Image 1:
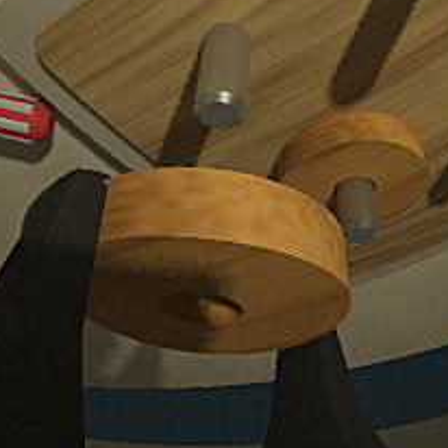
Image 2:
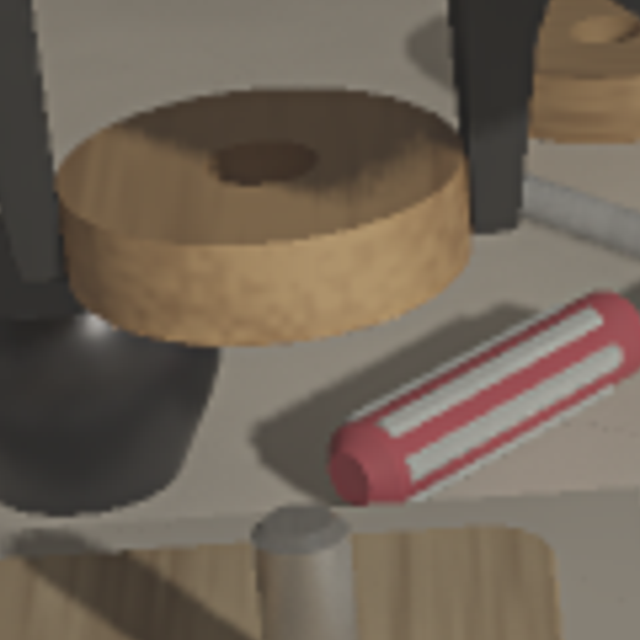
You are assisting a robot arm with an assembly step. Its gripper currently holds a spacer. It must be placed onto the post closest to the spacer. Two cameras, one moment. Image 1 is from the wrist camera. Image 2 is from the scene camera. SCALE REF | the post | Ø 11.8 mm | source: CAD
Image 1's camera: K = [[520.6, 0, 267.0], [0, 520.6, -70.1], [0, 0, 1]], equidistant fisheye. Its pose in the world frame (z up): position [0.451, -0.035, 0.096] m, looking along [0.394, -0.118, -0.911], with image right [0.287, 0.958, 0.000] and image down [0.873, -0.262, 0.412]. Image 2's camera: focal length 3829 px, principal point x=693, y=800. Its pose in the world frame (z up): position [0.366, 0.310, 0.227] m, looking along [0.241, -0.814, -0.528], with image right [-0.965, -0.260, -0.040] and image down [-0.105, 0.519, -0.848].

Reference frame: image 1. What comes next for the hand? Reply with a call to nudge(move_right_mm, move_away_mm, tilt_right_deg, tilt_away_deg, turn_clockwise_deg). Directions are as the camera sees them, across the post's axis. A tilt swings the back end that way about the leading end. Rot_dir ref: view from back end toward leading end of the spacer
nudge(0.0, -0.1, 0, 0, 0)
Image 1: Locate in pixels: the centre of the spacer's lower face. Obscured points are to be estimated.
x=206, y=248
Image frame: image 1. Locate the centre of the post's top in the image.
x=219, y=116
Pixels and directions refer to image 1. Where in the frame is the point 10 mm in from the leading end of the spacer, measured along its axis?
x=202, y=298
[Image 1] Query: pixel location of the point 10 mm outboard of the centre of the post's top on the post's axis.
x=216, y=150
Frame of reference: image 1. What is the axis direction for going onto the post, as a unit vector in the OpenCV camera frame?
[0.00, -0.41, 0.91]
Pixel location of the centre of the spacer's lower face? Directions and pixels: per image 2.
x=271, y=261
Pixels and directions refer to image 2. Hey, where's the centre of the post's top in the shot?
x=298, y=519
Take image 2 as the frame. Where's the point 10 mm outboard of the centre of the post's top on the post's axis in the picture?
x=290, y=444
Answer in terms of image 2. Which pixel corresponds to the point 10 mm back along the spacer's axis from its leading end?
x=262, y=180
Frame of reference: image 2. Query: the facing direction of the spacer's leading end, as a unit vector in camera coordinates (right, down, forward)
[0.04, 0.85, 0.53]
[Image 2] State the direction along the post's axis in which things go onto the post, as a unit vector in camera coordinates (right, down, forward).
[0.04, 0.85, 0.53]
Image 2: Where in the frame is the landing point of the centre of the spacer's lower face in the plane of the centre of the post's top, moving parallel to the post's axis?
x=298, y=519
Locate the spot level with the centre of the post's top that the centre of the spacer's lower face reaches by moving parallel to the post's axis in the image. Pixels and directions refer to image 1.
x=219, y=116
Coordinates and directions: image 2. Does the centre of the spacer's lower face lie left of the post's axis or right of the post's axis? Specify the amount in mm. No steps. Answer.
0 mm
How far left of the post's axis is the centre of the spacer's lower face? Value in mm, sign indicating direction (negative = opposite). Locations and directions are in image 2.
0
